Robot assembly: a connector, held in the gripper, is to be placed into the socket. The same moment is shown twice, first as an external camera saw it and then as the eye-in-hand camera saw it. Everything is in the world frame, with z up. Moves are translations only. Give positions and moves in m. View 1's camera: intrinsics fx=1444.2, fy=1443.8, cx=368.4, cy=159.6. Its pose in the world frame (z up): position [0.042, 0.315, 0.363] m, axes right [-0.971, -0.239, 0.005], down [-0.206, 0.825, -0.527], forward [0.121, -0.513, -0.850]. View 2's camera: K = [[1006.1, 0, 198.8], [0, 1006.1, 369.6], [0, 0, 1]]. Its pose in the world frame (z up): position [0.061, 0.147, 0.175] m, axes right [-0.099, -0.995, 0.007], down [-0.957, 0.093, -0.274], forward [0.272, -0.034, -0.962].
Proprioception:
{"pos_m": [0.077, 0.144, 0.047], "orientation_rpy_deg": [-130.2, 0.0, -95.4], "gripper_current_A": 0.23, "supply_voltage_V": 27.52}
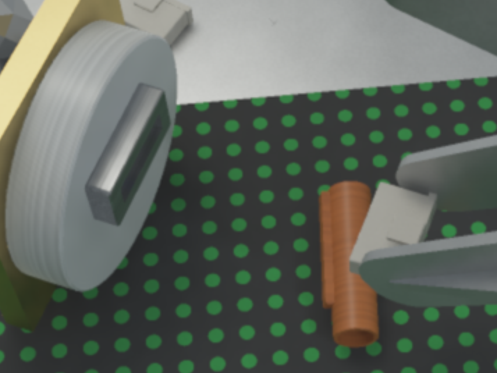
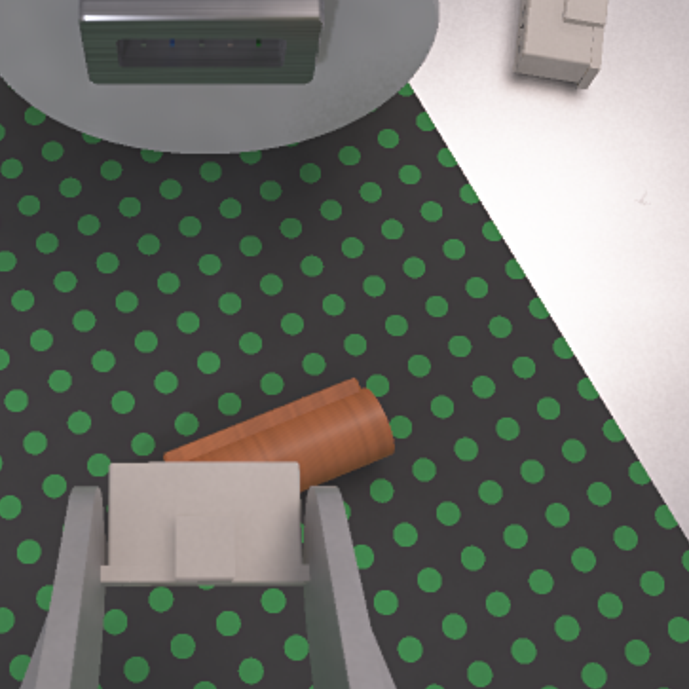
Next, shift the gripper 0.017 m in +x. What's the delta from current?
[0.017, 0.000, 0.000]
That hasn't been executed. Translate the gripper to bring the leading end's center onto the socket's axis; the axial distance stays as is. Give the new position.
[0.077, 0.144, 0.047]
